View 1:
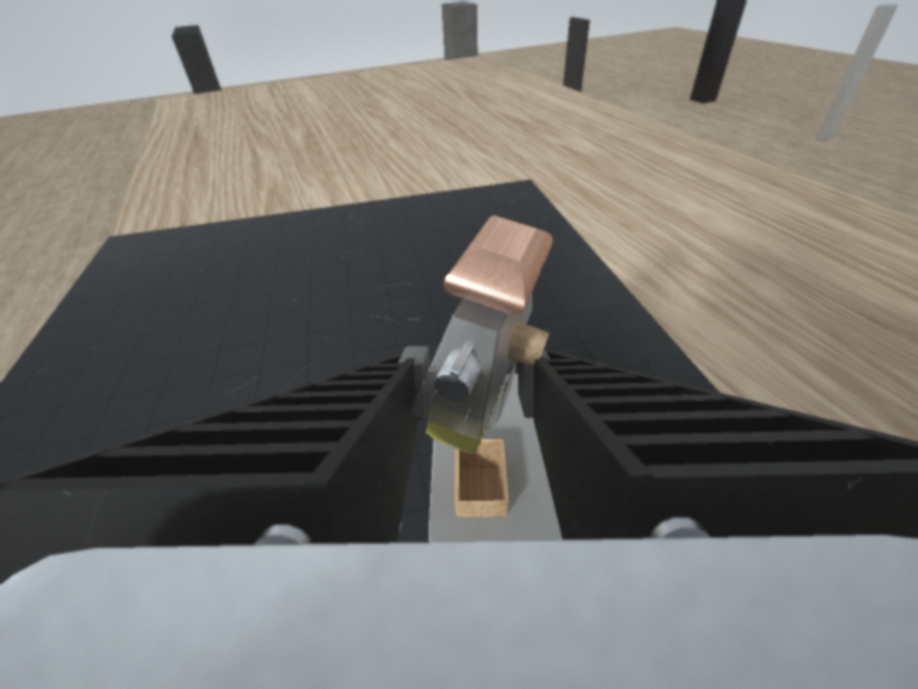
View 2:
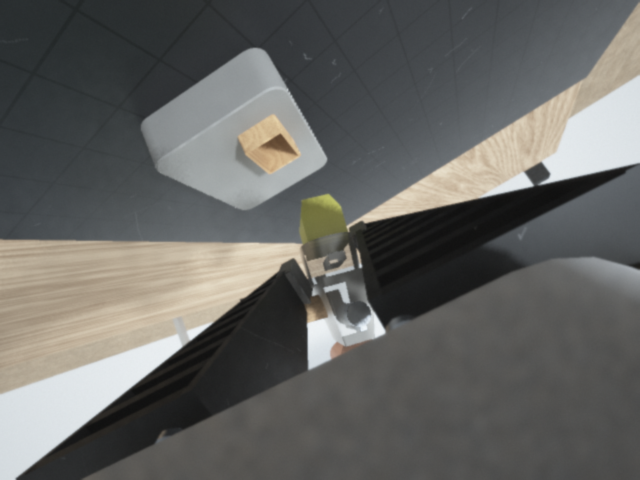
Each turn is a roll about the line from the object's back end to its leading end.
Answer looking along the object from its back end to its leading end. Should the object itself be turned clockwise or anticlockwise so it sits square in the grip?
anticlockwise
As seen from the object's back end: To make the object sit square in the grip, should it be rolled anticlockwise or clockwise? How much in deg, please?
20° anticlockwise
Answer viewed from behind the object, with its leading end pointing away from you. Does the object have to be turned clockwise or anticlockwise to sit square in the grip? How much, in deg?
20° anticlockwise
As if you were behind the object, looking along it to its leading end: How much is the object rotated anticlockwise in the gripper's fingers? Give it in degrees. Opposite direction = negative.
-20
